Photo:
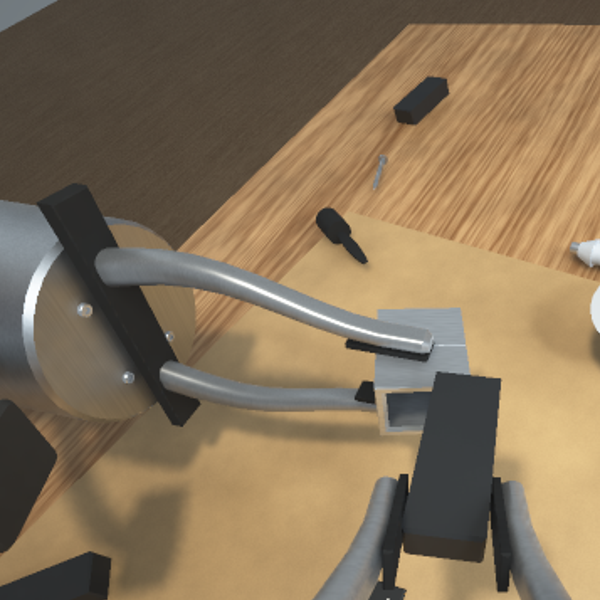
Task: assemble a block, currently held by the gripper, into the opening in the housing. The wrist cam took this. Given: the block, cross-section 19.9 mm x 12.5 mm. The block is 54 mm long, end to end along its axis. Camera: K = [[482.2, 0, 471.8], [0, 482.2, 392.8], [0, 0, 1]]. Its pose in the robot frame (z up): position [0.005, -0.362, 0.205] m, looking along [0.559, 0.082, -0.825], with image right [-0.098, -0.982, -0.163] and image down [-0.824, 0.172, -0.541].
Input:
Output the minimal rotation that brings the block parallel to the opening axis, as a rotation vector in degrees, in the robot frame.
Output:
[2, -3, 12]
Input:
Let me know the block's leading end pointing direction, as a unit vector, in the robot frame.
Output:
[0.96, -0.17, -0.20]
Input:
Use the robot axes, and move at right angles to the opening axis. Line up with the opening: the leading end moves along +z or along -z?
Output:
-z
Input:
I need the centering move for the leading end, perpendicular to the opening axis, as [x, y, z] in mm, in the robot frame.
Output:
[-3.3, 18.3, -16.8]
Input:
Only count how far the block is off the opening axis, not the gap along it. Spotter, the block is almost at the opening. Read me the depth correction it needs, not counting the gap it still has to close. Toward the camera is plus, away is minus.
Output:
-19.8 mm
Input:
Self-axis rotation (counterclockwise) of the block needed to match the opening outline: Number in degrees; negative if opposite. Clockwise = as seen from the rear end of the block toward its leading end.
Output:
0
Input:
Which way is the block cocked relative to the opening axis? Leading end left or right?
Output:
right
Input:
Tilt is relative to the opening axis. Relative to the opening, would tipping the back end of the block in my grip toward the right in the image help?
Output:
Yes
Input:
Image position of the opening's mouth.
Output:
(424, 411)
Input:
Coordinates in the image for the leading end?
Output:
(468, 387)
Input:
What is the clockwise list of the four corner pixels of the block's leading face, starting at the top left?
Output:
(439, 371), (498, 378), (495, 401), (439, 395)
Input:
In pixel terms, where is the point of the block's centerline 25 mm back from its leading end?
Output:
(458, 450)
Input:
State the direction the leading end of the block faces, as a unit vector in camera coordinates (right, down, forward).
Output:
[0.10, -0.71, 0.69]
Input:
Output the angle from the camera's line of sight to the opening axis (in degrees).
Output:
49
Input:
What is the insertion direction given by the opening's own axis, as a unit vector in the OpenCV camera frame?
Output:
[-0.11, -0.72, 0.68]
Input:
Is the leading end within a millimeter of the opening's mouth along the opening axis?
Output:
no
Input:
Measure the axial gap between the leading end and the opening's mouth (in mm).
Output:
8.8
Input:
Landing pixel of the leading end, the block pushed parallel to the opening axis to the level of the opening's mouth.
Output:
(465, 367)
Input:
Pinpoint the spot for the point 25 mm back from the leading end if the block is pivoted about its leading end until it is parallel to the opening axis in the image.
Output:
(477, 451)
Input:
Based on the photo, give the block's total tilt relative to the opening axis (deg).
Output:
12
